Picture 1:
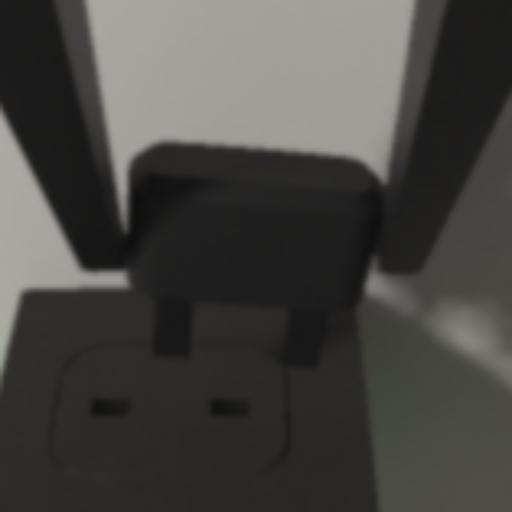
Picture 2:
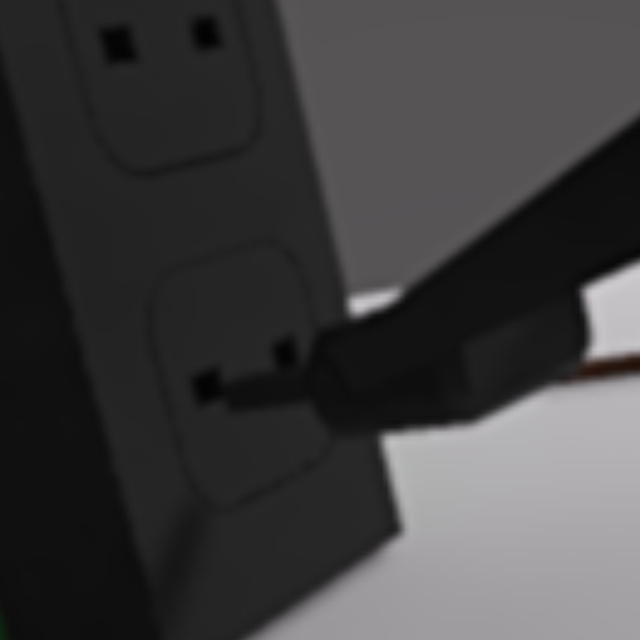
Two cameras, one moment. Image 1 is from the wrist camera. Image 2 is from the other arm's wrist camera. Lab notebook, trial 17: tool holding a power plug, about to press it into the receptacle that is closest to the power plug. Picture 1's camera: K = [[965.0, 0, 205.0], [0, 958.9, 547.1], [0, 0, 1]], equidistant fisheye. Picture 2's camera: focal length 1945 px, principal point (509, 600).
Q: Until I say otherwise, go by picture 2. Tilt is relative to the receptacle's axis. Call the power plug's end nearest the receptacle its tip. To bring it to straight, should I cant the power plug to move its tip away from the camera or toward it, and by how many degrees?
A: Tip toward the camera, 5.2°
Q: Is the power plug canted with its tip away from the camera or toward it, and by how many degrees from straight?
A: Tip away from the camera, 5.2°
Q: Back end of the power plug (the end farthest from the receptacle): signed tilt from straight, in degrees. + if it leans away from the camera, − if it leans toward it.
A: -5.2°
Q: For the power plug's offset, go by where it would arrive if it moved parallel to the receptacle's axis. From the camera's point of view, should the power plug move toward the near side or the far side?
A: Toward the far side.
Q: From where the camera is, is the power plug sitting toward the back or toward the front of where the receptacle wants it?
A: front
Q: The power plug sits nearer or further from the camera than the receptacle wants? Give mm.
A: Nearer, 11.8 mm.
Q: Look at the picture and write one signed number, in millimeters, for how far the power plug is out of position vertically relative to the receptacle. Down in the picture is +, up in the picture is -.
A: +1.2 mm
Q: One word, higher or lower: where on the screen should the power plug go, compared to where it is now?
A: higher
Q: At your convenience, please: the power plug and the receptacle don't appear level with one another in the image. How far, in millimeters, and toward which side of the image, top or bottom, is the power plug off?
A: Toward the bottom, 1.2 mm
